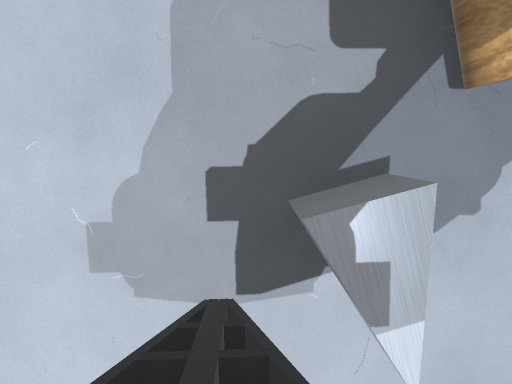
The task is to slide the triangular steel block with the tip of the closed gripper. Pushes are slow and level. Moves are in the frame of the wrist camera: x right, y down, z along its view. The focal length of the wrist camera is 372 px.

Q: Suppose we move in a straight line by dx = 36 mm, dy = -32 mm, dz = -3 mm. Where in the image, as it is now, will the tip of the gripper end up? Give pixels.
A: [337, 222]

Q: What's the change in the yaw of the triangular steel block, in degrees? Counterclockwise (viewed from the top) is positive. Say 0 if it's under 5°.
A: -35

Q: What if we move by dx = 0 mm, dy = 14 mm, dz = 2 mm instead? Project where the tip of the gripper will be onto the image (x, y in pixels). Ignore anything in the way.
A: [220, 366]

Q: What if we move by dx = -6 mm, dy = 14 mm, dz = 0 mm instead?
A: [199, 367]
